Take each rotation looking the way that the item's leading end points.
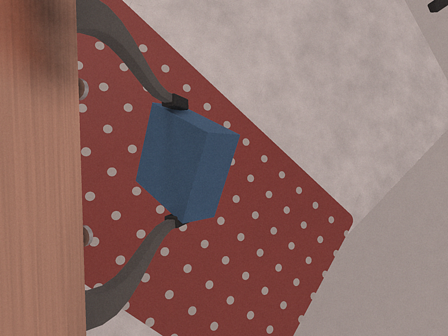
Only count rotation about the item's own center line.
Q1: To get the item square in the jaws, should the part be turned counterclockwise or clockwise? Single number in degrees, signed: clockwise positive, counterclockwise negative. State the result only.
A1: -24
